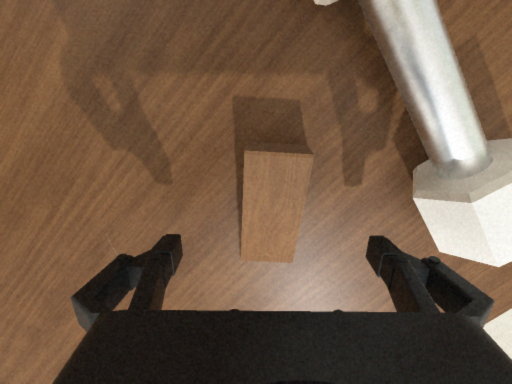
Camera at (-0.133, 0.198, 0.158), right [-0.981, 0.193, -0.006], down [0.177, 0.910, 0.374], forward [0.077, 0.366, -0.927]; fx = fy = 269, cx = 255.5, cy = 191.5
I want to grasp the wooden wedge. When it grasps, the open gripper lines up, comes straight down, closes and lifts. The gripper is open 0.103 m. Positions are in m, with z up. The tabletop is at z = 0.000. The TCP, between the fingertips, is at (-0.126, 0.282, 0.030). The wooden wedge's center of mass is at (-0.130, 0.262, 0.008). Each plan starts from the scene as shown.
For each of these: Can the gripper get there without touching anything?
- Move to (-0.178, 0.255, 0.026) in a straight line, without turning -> No
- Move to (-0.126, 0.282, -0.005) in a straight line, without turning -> No
